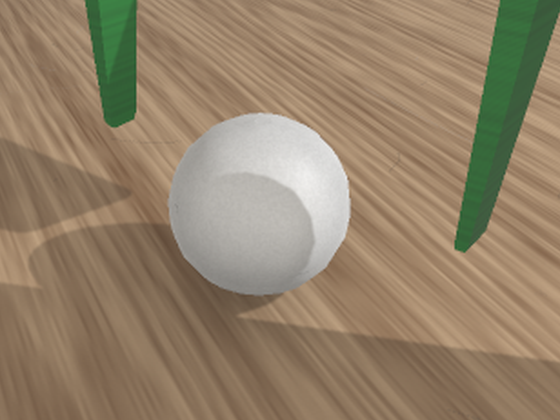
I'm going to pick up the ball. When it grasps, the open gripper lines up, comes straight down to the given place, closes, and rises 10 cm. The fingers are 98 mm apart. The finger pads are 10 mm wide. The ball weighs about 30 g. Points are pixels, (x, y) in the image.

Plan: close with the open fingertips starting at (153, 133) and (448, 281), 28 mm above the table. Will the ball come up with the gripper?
Yes
